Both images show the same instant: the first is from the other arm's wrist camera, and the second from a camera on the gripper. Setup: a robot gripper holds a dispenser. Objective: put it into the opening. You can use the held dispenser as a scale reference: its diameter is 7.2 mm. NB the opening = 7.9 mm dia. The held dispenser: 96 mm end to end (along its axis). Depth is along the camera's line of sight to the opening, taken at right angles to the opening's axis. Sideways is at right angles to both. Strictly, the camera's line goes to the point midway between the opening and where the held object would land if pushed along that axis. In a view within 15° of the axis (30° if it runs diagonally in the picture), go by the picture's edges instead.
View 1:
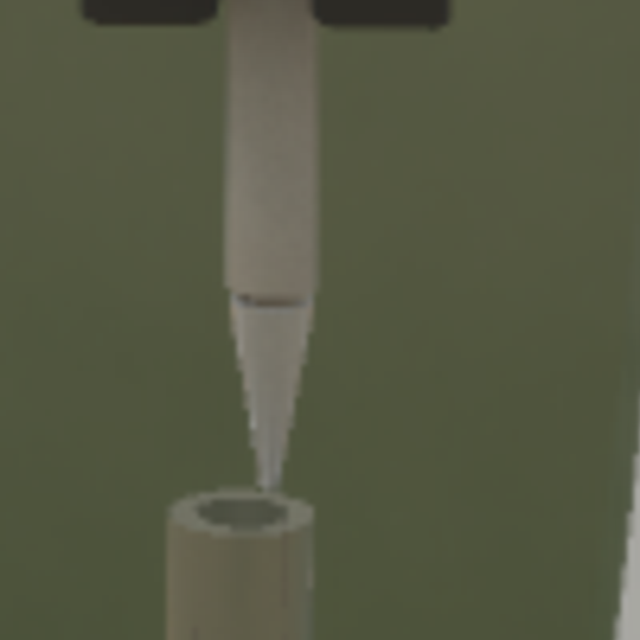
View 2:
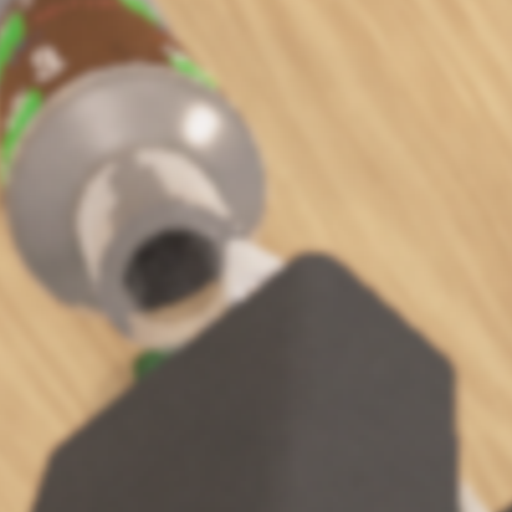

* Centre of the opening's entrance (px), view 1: (241, 512)
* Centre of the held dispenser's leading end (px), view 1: (269, 487)
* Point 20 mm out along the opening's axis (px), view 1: (243, 278)
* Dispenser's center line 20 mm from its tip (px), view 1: (272, 259)
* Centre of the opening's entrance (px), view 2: (174, 276)
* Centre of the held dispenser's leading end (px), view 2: (235, 248)
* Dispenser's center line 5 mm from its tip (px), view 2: (247, 267)
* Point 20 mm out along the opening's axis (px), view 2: (214, 369)
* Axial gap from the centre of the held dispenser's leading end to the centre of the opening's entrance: 1 mm
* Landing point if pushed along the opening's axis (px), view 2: (234, 245)
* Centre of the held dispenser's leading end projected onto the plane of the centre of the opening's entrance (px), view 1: (269, 495)
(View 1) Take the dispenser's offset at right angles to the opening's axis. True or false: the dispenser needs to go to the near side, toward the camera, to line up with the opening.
True
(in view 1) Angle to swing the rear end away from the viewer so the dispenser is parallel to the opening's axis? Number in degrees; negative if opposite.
0.0
